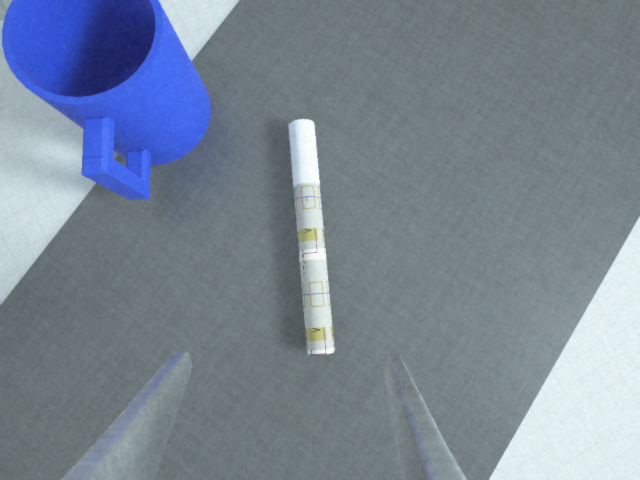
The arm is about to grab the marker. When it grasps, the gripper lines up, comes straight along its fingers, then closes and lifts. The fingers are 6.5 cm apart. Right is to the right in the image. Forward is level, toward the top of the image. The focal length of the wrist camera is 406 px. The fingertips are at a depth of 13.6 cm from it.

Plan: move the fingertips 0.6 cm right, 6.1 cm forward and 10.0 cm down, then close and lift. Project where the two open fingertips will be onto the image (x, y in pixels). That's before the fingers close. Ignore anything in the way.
(257, 231) and (365, 233)

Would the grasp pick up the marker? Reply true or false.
true

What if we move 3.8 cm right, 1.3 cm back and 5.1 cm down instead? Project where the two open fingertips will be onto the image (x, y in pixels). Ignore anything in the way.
(307, 373) and (450, 375)

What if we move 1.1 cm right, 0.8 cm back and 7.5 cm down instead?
(256, 354) and (382, 356)

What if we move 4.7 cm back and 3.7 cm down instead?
(214, 464) and (372, 467)

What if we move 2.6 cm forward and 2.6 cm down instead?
(213, 286) and (373, 288)

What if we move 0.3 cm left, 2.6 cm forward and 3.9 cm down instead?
(215, 285) and (362, 288)

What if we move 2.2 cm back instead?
(188, 429) and (386, 432)

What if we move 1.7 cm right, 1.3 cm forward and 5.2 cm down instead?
(264, 315) and (403, 317)
